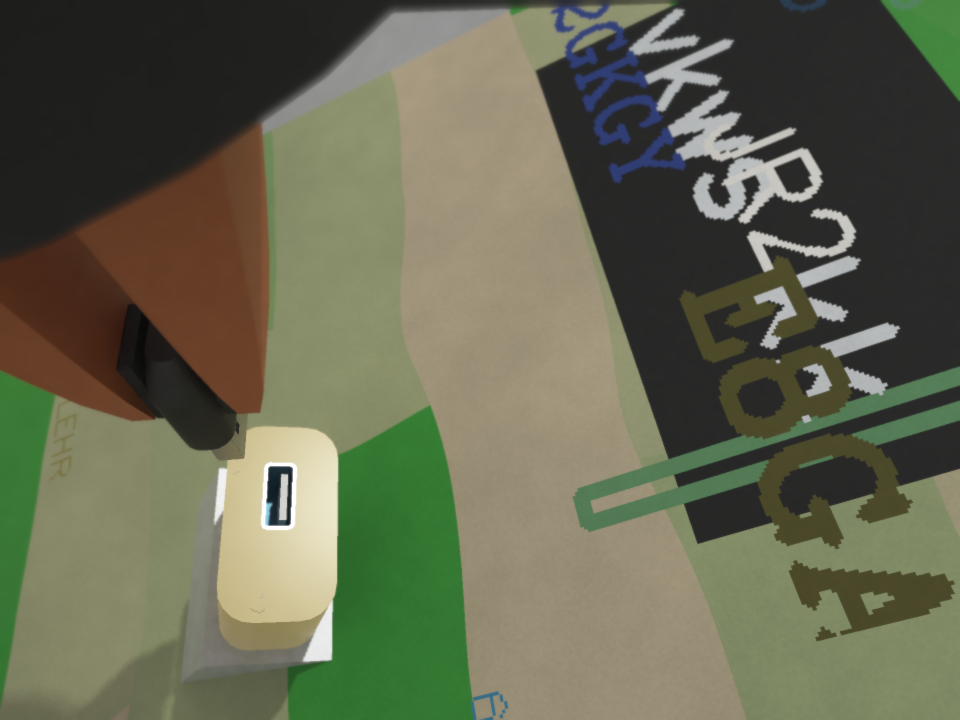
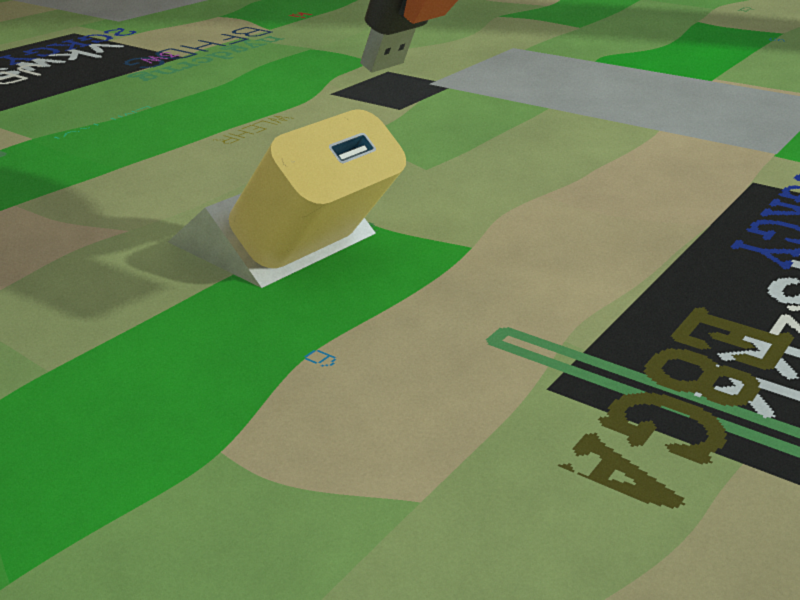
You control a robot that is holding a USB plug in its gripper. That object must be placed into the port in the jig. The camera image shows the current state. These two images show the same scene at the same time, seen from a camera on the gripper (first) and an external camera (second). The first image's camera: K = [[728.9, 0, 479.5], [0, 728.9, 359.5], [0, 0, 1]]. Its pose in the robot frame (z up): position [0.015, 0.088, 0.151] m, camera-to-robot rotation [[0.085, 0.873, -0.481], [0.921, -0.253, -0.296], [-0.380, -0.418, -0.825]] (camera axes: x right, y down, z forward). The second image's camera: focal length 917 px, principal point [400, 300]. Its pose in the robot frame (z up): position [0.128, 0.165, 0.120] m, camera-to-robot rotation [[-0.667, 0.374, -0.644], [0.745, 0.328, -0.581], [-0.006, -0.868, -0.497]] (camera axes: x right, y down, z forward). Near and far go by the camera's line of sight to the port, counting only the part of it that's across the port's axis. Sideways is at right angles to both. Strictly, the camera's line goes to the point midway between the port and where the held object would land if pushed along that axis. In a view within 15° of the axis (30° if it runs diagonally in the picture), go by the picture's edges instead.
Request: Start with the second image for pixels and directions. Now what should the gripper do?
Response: Swing the USB plug's back end 13° right and 7° to the near side, pivoting on its tip. Move the USB plug 6.2 mm right and 8.0 mm to the near side. Then push it straight in.
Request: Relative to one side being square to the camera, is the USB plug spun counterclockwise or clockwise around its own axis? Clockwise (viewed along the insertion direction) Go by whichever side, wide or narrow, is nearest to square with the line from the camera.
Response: Clockwise
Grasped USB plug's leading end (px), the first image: [234, 428]
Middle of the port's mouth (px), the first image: [279, 495]
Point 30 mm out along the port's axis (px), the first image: [289, 435]
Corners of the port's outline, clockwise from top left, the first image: [268, 465], [293, 466], [290, 526], [264, 526]
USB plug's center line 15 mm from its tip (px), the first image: [208, 388]
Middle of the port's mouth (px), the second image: [352, 147]
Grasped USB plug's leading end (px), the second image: [381, 63]
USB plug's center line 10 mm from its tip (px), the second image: [393, 28]
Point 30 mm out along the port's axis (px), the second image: [405, 73]
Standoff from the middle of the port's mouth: 21.8 mm
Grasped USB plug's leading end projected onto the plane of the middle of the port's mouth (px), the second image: [345, 117]
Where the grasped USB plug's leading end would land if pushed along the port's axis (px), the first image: [233, 472]
